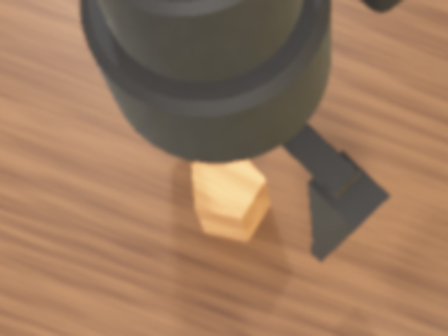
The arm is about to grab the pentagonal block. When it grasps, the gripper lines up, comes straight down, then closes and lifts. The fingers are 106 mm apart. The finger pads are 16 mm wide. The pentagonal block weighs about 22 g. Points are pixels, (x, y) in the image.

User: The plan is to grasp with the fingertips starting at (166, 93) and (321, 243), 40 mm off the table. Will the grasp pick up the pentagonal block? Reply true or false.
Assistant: true
